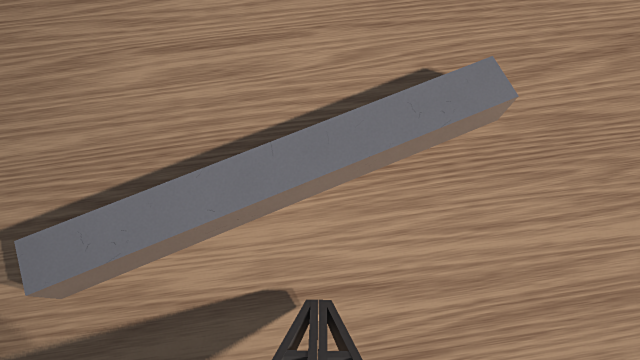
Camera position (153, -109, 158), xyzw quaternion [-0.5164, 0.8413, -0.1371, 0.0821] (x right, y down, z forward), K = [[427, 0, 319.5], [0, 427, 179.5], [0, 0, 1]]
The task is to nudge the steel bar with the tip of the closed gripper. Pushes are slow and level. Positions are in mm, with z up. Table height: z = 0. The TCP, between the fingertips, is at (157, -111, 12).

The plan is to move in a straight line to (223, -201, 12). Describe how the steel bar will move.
It slides, and turns counterclockwise by about 15° (seen from above).

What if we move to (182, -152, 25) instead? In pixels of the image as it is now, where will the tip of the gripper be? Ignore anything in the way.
(394, 175)

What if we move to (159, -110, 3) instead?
(314, 304)
